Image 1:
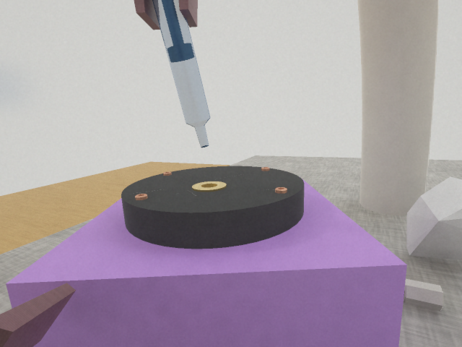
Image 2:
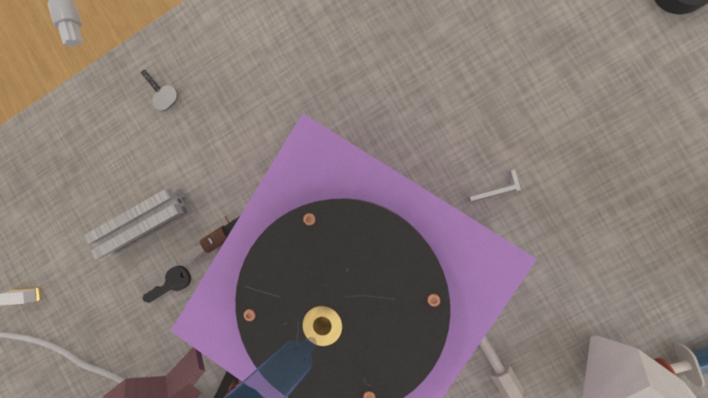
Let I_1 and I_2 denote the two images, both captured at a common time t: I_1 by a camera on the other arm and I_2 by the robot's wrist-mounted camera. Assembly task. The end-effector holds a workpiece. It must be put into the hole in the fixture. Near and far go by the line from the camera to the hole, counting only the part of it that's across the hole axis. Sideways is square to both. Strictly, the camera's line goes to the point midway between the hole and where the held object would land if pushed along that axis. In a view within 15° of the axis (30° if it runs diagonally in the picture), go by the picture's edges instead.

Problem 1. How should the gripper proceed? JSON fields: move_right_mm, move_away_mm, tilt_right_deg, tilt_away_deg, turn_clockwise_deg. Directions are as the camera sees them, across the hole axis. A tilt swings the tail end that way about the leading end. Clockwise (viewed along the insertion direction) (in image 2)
{"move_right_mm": 0.9, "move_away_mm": 1.4, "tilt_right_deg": 10, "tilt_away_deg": -6, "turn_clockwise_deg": 0}

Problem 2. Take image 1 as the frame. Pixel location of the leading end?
(204, 146)

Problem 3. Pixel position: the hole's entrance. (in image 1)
(209, 185)

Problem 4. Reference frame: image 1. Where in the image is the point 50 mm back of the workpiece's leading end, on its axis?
(180, 50)

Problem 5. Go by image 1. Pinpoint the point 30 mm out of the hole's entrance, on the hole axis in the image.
(205, 132)

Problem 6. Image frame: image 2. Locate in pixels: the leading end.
(311, 342)

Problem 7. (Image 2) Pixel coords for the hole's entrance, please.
(322, 326)

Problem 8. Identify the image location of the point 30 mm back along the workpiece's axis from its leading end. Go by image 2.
(275, 379)

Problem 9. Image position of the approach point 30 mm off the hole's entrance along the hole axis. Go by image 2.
(308, 354)

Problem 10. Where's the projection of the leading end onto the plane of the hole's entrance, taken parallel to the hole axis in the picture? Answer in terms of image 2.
(321, 322)

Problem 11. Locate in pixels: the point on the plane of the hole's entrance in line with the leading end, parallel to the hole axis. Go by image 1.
(207, 184)
